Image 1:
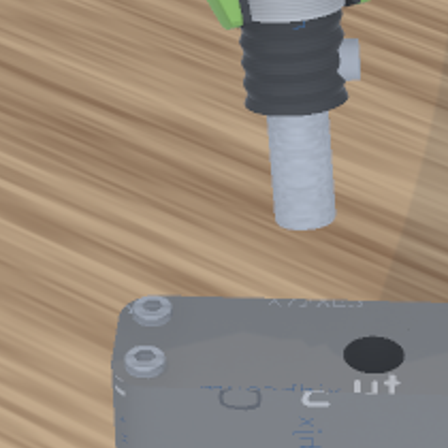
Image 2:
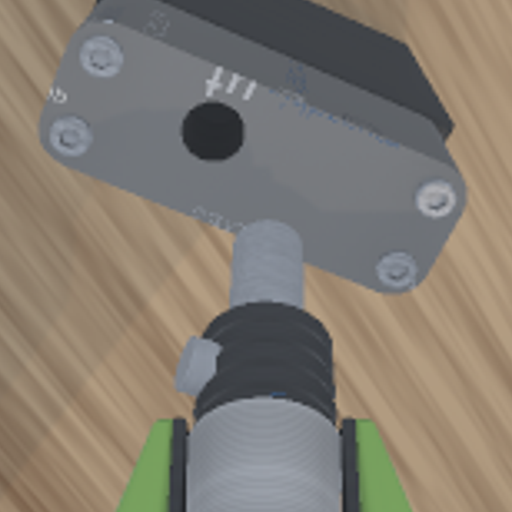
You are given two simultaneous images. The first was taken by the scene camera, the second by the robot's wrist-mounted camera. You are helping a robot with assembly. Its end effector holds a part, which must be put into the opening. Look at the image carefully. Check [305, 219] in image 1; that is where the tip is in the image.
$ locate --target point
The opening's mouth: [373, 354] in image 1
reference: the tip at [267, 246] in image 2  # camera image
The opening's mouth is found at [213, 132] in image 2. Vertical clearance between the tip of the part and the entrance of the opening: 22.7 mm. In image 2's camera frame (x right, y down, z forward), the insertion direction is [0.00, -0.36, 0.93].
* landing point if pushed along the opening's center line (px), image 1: [304, 336]
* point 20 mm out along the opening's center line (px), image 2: [205, 179]

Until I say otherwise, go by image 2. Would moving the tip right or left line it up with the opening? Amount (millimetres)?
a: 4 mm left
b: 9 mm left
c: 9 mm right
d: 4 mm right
b

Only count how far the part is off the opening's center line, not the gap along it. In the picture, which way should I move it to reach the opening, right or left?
left

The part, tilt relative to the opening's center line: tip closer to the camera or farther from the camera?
closer

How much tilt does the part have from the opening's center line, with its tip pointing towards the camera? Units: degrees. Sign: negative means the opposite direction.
13.9
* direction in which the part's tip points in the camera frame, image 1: [0.08, 0.91, 0.41]
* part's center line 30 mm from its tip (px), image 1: [291, 33]
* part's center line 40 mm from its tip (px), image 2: [263, 496]
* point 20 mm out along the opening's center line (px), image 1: [376, 252]
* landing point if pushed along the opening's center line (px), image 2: [267, 184]

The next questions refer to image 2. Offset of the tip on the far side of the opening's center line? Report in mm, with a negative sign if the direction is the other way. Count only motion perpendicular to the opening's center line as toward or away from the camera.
8

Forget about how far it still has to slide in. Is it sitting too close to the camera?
No

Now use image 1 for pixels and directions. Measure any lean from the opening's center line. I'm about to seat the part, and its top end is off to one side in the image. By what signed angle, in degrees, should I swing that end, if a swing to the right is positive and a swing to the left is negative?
4.7°
